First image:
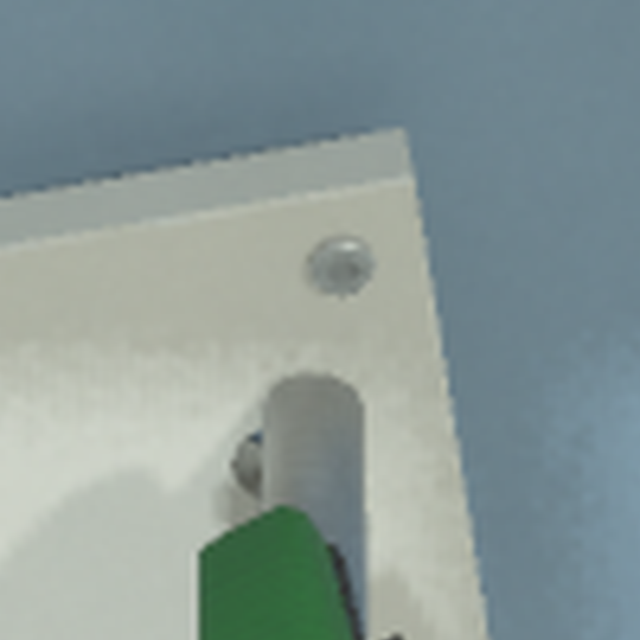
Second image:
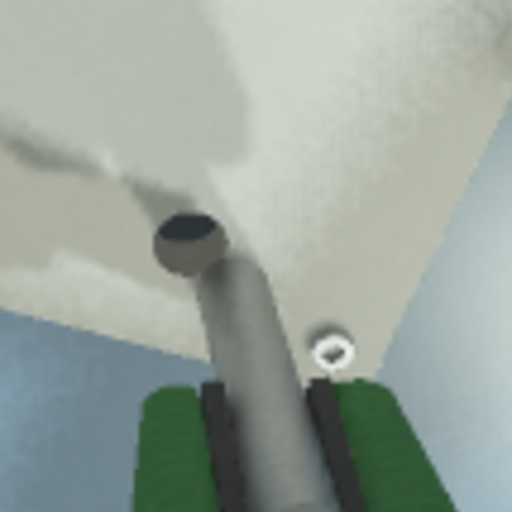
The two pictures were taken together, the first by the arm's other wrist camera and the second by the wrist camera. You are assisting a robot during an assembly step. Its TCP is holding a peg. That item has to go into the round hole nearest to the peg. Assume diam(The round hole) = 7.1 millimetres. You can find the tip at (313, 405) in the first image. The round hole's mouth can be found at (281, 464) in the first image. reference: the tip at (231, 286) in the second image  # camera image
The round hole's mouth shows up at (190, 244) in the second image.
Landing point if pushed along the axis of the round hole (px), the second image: (231, 284)
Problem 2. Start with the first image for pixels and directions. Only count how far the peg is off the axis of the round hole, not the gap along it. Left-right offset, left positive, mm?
-3 mm
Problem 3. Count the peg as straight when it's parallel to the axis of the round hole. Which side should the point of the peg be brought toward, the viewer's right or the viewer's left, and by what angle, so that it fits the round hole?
The viewer's left, 4°
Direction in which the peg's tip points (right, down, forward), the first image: [0.15, -0.59, 0.79]
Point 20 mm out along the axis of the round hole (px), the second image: (213, 368)
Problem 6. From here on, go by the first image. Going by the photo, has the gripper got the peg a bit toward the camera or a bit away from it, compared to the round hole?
A bit toward the camera, 5 mm.
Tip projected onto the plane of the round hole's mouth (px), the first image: (313, 402)
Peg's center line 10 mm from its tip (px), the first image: (313, 503)
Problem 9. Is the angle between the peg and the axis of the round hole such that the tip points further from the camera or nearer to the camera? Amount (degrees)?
Nearer, 1 deg
